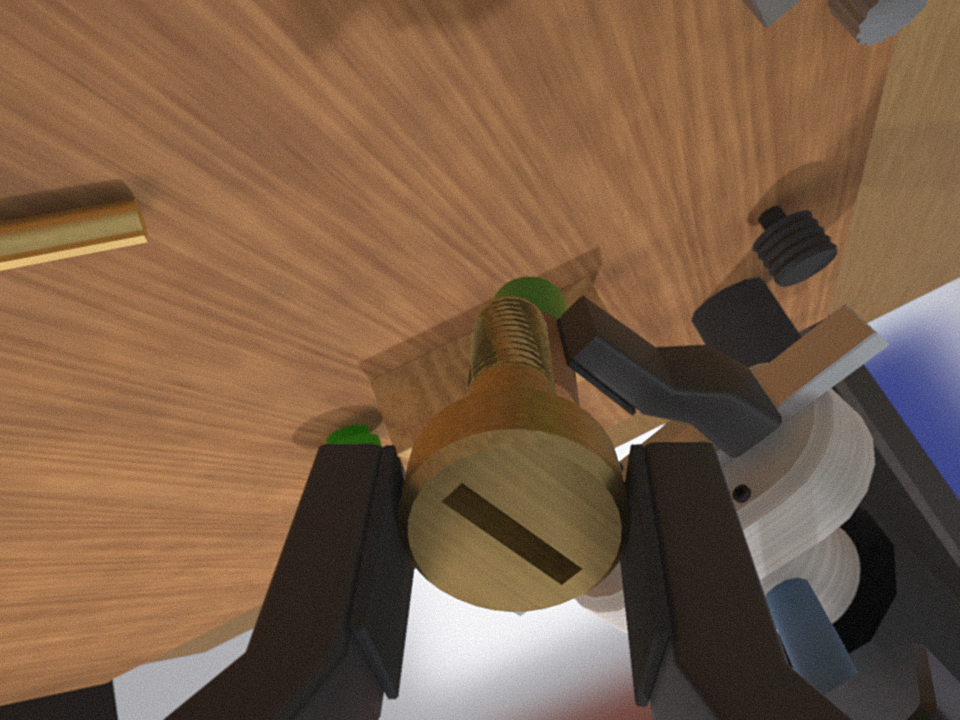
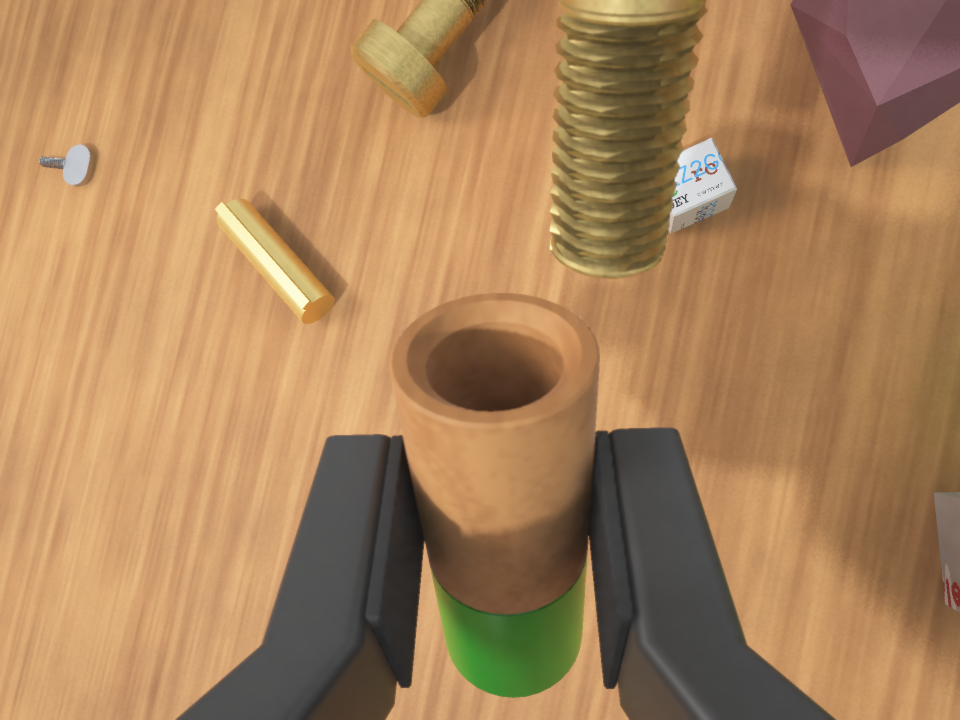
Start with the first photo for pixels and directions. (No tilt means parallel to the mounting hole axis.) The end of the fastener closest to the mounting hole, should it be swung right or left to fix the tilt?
It should be swung right.
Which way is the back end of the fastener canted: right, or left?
It's canted right.
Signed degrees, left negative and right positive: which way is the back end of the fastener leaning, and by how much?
+2°
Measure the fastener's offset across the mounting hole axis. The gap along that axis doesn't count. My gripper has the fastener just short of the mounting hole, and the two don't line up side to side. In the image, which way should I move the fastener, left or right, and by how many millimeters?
Right, 4.7 mm
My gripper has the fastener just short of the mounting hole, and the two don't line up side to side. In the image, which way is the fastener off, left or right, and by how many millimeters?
Left, 4.7 mm
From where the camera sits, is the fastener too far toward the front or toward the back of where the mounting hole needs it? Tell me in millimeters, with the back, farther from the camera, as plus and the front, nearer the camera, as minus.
-24.2 mm
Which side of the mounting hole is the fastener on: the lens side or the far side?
the lens side
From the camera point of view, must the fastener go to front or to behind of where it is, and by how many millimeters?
To behind, 24.2 mm
